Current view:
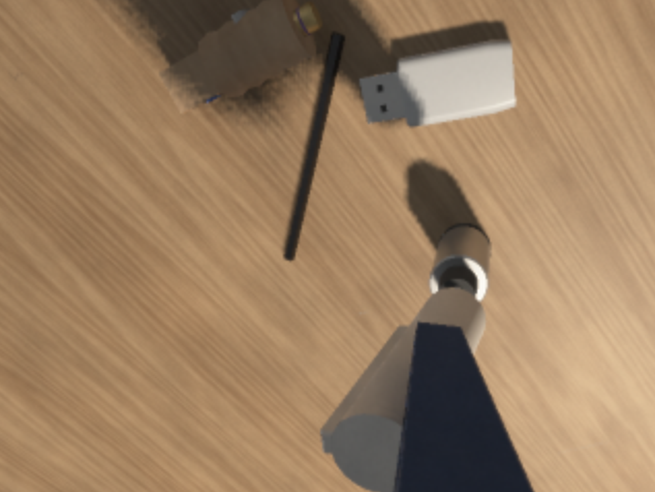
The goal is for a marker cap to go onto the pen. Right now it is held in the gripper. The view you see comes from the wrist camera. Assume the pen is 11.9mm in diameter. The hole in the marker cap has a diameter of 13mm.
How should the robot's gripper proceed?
Tilt the marker cap's tail end 9 degrees right, pivoting on its leading end. Shift the marker cap 6.4 mm farther from the camera. Then guide it straight on.
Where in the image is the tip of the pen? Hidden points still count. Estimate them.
[455, 305]
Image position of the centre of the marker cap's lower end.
[454, 318]
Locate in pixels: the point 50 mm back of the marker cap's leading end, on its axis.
[388, 432]
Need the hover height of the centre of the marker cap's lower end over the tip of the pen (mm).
21.4 mm
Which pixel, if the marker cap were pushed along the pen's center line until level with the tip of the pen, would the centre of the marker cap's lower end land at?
[459, 283]
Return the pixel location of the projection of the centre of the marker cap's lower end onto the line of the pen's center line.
[449, 341]
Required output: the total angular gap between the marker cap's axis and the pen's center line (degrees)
9 degrees
